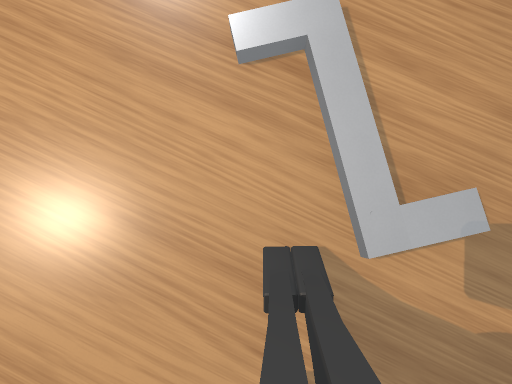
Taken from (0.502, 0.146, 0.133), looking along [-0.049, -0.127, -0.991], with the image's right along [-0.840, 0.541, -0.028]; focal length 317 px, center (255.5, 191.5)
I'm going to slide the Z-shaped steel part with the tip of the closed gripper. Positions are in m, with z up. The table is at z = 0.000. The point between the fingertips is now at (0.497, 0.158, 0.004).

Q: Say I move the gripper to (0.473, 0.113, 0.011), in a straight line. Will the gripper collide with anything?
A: No

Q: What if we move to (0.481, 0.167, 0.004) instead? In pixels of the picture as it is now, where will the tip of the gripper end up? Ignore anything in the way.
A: (335, 250)

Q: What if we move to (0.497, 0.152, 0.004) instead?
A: (281, 240)

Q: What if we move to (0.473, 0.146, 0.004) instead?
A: (323, 196)

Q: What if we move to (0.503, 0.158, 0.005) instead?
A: (278, 262)
